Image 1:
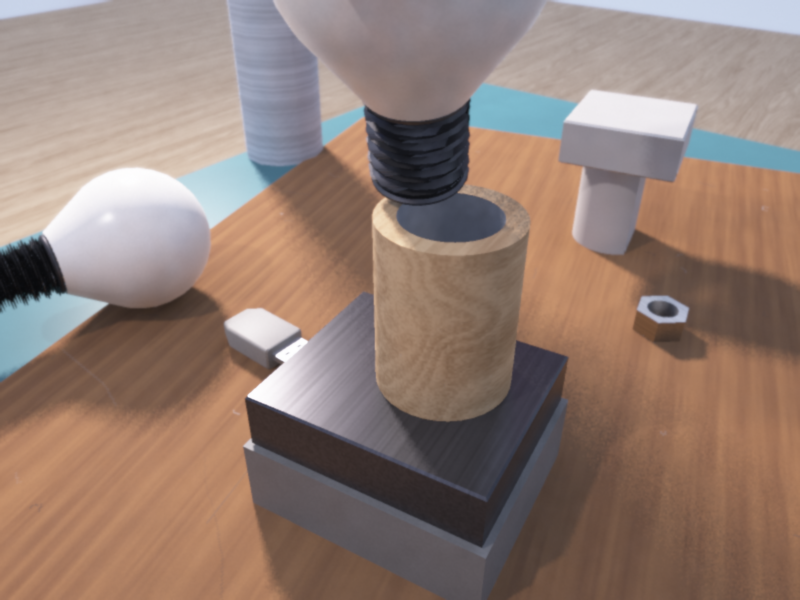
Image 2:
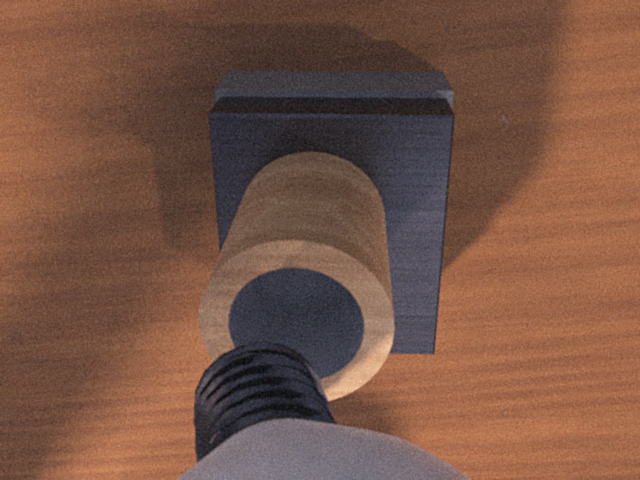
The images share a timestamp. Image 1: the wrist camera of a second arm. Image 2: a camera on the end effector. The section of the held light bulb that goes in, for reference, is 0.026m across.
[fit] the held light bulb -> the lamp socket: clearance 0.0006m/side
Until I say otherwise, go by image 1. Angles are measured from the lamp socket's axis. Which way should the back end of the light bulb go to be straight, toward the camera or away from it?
Away from the camera, by 16°.
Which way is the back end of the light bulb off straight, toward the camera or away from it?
Toward the camera, by 16°.
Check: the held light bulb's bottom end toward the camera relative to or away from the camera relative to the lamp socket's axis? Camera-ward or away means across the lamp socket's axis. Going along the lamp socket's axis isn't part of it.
away
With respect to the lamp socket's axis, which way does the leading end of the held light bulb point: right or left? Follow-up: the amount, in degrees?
right, 2°
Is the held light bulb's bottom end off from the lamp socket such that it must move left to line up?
no
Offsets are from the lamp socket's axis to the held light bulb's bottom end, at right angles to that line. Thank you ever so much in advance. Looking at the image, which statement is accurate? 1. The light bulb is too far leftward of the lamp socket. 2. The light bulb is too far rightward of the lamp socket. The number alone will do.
1
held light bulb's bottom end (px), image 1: (419, 175)
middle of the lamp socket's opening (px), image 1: (451, 215)
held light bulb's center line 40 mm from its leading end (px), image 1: (414, 30)
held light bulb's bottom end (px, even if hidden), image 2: (257, 395)
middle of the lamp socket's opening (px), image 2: (296, 327)
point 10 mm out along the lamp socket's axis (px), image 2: (291, 358)
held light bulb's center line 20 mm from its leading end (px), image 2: (272, 461)
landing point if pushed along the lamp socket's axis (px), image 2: (260, 379)
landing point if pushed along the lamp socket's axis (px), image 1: (418, 193)
